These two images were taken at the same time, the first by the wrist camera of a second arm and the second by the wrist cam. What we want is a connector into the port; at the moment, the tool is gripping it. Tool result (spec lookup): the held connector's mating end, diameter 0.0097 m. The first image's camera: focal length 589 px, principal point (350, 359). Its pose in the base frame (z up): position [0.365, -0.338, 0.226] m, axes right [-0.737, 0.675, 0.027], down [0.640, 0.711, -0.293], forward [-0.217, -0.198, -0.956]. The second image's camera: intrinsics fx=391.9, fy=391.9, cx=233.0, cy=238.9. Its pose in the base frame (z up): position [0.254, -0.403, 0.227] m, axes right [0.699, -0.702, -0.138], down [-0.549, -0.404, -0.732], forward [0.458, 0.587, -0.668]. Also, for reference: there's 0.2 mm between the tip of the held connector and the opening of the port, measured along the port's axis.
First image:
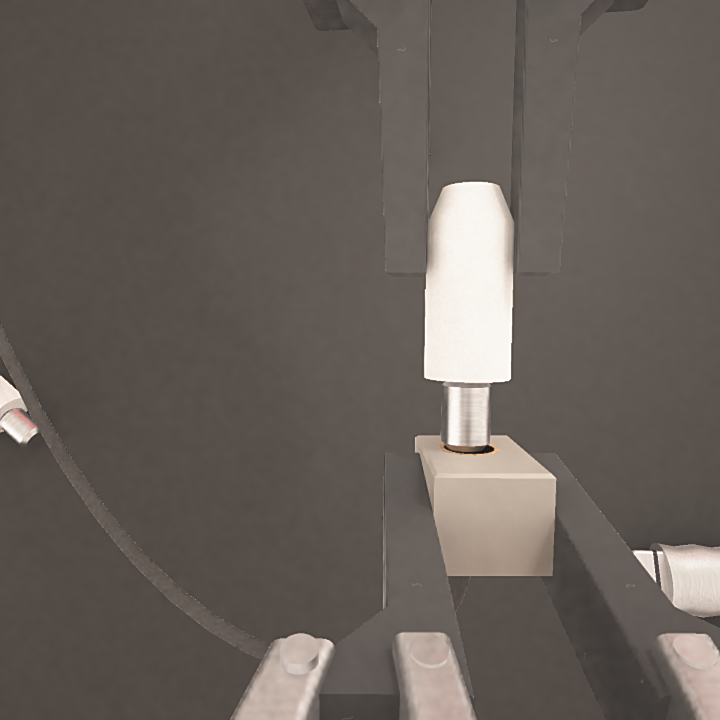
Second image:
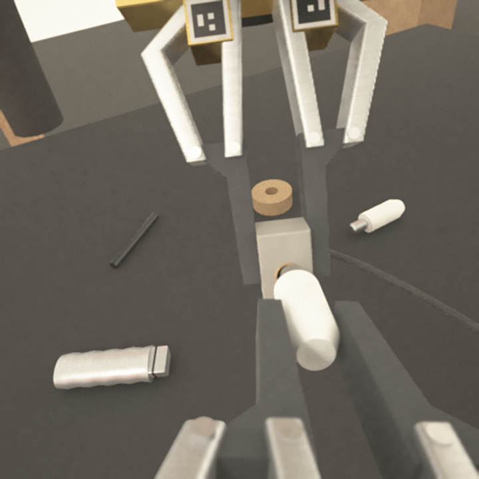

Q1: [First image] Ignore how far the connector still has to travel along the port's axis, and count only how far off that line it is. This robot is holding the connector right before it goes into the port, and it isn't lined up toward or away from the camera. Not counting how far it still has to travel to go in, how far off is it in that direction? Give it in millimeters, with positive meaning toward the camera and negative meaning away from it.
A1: +1.3 mm

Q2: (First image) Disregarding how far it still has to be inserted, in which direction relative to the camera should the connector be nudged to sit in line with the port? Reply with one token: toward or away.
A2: away

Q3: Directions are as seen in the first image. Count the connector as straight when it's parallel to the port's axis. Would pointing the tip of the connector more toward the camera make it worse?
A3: Yes

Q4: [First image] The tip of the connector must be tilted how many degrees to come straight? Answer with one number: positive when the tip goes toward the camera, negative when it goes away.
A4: -1.5°
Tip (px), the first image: (465, 448)
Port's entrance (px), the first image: (468, 448)
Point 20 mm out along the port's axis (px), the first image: (471, 348)
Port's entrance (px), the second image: (289, 276)
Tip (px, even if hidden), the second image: (291, 273)
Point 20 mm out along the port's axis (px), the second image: (296, 300)
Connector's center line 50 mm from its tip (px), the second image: (315, 353)
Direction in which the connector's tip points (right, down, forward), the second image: [0.01, -0.36, 0.93]
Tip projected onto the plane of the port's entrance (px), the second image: (291, 273)
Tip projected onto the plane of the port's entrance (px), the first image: (465, 449)

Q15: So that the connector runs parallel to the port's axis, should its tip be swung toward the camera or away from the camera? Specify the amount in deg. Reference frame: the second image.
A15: Away, 1.4°

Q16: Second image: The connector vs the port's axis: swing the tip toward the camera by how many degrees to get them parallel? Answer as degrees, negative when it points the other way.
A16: -1.4
